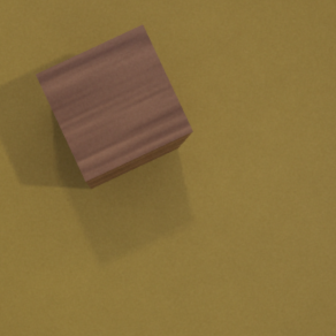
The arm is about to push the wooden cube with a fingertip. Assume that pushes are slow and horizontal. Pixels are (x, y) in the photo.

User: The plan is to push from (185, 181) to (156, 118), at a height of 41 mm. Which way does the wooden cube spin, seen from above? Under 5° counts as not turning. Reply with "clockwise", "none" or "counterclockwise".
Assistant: counterclockwise
